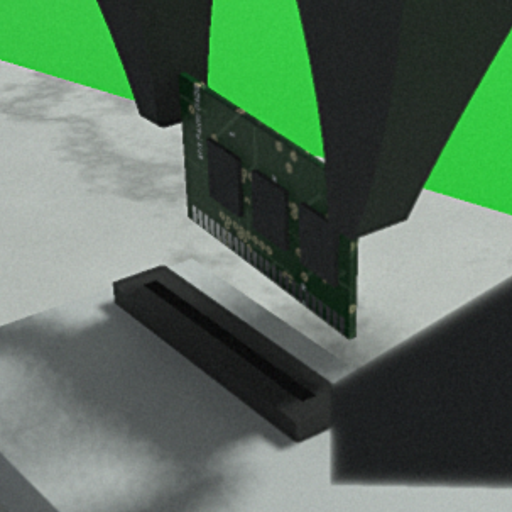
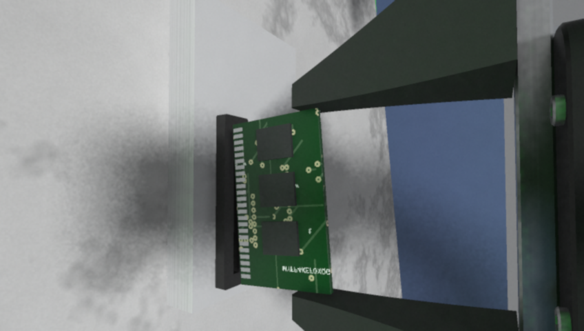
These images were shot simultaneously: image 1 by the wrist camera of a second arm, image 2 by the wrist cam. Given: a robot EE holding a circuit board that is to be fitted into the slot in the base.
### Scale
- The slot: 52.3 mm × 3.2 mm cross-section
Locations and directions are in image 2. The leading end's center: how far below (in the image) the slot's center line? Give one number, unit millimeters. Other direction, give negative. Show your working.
Leading end at (238, 203), slot at (236, 200)
Gap along the axis ≈ 9.8 mm
Pushed straight in, it lands at (216, 202)
Its miss has a component of 2.6 px toward the bottom of the picture
Scale that way ≈ 2.87 px/mm
Offset = 2.6 / 2.87 = 0.9 mm
Answer: +0.9

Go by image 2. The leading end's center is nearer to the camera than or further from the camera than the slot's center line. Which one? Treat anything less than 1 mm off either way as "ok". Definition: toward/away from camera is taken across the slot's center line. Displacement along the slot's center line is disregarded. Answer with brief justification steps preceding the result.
Image 2: leading end at (238, 203), slot at (236, 200)
Image 1: leading end at (267, 274), slot at (224, 336)
Let g be the gap along the axis, d the offset away from image 2's camera, and s the offset downward in image 2
s ≈ 0.9 mm
In image 2 it looks 0.5 mm out along the axis: 0.74 g + 0.67 d = 0.5
In image 1 it looks 11.2 mm out along the axis: 0.85 g - 0.24 d + 0.46 s = 11.2
Solving: g = 9.8 mm, d = -10.1 mm
Answer: Nearer

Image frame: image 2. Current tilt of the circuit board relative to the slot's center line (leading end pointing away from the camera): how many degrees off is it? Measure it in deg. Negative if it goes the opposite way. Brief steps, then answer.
Leading end at (238, 203)
30 mm back along its center line: (323, 199)
If it were straight, that would be at (321, 207)
The difference has a component of 2.2 px further from the camera
At about 1.69 px/mm, that's 2.2 / 1.69 = 1.3 mm
Its tail end leans asin(1.3 / 30) = 2° that way, so its leading end points nearer to the camera
Answer: -2

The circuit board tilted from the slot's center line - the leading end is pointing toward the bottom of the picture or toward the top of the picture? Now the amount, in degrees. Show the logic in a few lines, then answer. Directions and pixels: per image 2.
Leading end at (238, 203)
30 mm back along its center line: (323, 199)
If it were straight, that would be at (321, 207)
The difference has a component of 8.8 px toward the top of the picture
At about 3.69 px/mm, that's 8.8 / 3.69 = 2.4 mm
Its tail end leans asin(2.4 / 30) = 5° that way, so its leading end points toward the bottom of the picture
Answer: 5° down

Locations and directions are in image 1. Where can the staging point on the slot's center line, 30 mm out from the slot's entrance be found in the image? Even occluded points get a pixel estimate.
(217, 189)

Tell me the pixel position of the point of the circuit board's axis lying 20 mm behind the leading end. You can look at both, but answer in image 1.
(264, 180)

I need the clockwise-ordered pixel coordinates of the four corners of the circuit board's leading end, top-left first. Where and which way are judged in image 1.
(189, 219), (196, 216), (354, 336), (346, 339)

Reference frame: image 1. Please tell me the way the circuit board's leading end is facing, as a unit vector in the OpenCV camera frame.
[0.00, 0.77, 0.64]

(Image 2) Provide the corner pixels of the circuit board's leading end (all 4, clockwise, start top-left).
(232, 126), (235, 127), (243, 281), (240, 282)

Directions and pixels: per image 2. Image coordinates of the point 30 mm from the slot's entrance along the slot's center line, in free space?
(308, 204)

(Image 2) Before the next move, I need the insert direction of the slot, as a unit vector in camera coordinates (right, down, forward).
[-0.84, 0.02, 0.55]

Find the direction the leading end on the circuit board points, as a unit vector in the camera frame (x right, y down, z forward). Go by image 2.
[-0.86, 0.09, 0.50]

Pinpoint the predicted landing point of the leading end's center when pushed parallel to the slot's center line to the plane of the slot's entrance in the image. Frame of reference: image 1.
(268, 319)
